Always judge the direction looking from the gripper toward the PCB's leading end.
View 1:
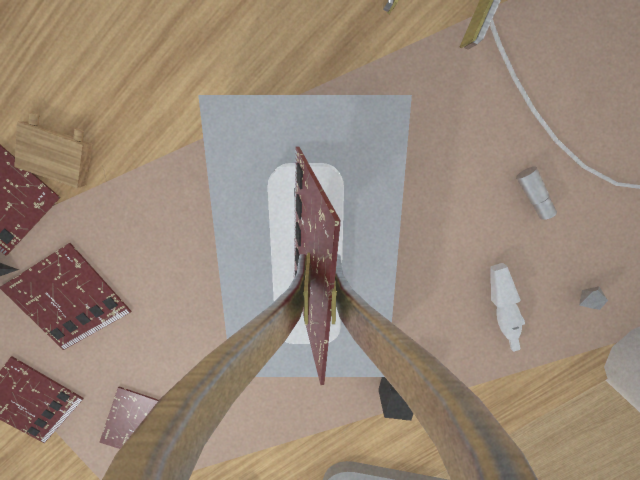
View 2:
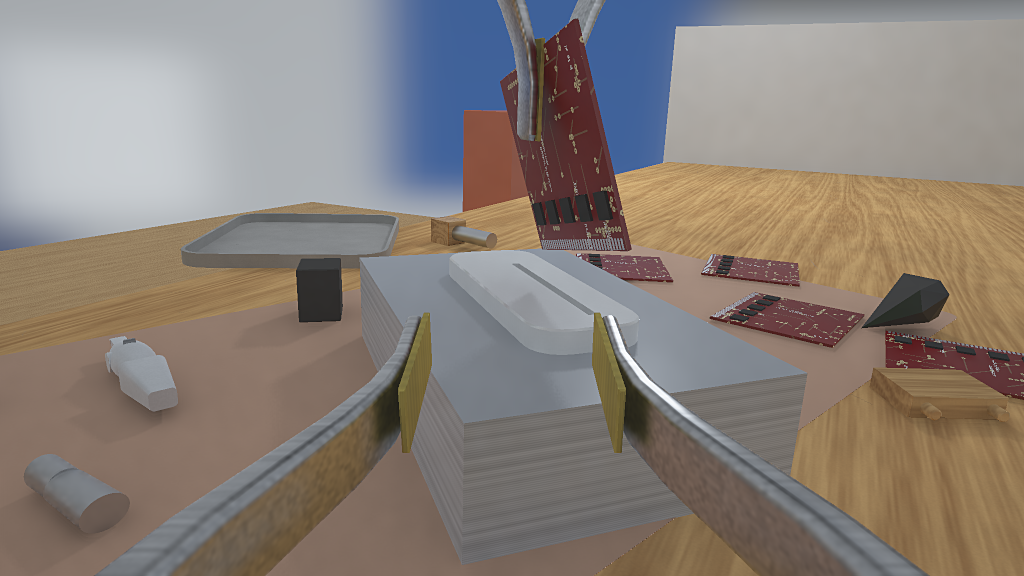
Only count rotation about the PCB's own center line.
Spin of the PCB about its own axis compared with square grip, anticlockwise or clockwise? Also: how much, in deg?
clockwise, 3°
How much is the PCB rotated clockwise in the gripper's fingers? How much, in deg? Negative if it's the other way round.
3
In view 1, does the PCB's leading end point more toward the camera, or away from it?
away
